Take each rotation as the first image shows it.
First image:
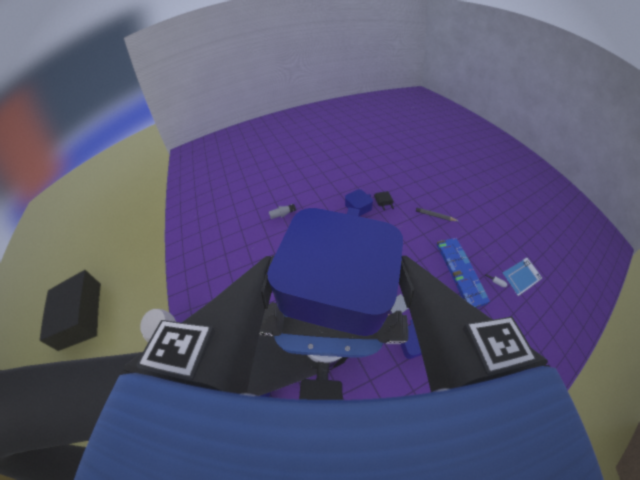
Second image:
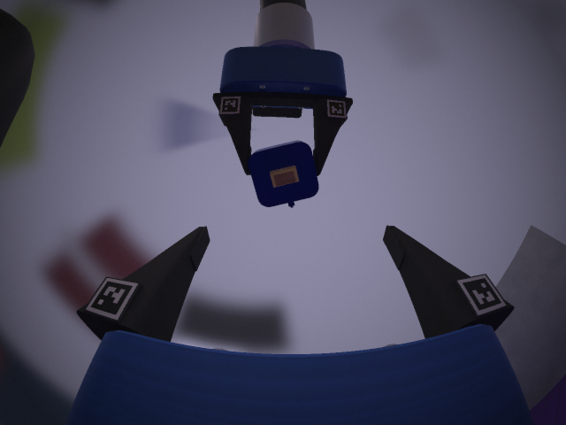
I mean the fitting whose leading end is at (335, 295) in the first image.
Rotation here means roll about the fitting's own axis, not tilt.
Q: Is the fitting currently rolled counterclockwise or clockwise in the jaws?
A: clockwise
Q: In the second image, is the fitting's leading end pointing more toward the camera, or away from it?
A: toward
